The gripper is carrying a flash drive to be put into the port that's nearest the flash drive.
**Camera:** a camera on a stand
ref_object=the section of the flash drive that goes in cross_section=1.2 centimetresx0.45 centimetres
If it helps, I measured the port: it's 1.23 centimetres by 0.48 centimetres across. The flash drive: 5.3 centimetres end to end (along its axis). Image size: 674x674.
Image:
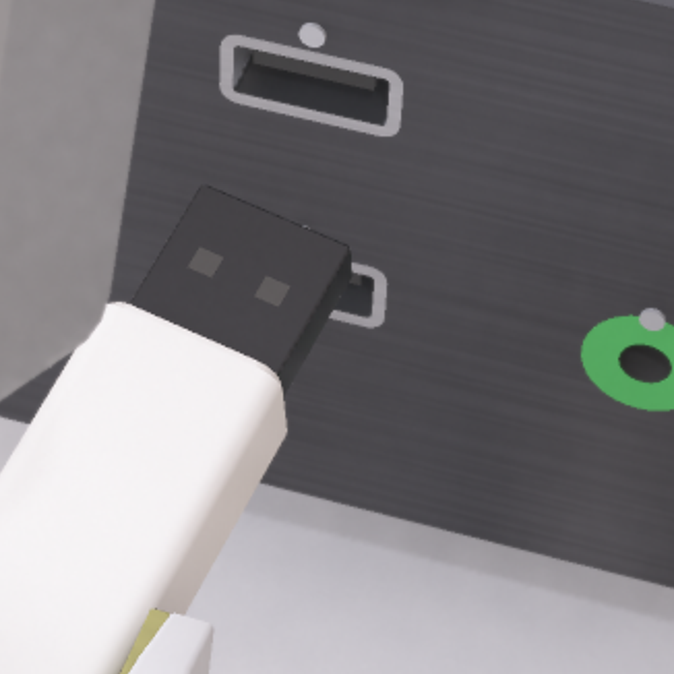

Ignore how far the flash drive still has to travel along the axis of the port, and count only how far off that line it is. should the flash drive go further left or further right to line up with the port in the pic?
further left
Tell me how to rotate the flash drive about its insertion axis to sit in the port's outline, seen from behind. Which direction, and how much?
Counterclockwise, 1.9 degrees
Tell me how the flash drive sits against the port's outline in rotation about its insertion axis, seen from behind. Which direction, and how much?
Clockwise, 1.9 degrees
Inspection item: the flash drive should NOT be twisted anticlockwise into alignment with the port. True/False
False
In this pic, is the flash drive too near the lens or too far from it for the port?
Too near
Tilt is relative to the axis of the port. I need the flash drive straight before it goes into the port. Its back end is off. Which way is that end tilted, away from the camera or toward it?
Away from the camera.
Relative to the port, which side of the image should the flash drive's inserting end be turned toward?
Left
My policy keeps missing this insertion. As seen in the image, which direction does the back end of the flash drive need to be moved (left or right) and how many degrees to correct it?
Right, 5.6 degrees
